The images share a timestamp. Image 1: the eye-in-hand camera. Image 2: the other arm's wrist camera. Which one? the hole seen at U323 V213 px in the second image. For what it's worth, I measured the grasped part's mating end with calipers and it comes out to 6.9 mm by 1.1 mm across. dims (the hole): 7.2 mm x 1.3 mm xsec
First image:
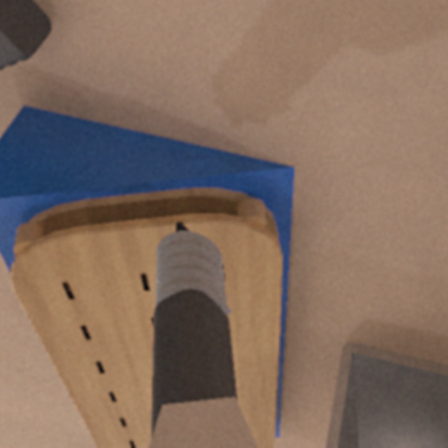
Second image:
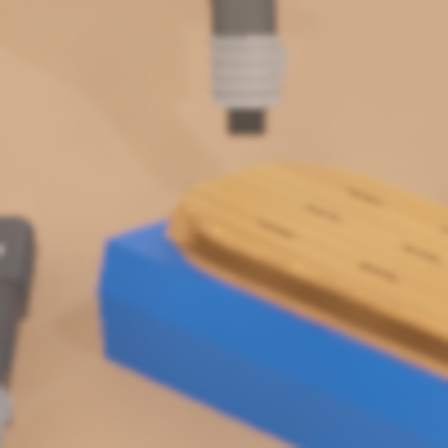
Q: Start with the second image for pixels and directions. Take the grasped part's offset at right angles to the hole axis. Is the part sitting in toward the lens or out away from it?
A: out
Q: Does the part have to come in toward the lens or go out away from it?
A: in
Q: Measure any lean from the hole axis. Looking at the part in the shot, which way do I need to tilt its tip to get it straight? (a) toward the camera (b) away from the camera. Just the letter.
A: b
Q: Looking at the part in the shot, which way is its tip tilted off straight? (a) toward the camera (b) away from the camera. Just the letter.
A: a
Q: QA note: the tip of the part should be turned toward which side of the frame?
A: Left
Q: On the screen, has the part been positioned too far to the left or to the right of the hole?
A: It has been positioned too far to the left.
